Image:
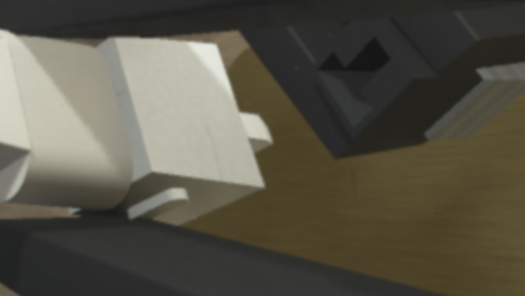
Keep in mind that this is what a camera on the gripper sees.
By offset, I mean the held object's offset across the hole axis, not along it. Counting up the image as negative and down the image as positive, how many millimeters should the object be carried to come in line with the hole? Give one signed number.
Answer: -10.9 mm
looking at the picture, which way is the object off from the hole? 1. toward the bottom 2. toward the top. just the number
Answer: 1
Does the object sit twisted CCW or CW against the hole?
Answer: It sits twisted 13° CW.
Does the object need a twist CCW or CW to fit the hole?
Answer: It needs a 13° twist CCW.
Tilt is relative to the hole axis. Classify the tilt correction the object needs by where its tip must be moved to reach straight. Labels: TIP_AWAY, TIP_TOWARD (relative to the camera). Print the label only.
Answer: TIP_TOWARD
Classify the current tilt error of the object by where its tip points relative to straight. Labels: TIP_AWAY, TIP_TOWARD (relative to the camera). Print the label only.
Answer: TIP_AWAY
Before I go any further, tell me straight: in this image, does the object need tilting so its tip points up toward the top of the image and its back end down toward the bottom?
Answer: Yes
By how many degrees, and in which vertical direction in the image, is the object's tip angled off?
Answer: 6° down
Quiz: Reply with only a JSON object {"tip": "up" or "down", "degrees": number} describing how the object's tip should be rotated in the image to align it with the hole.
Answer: {"tip": "up", "degrees": 6}
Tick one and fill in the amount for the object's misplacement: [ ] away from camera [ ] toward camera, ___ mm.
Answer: Toward camera, 7.0 mm
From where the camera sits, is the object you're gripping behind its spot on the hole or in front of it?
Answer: In front
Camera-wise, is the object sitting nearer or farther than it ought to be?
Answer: nearer
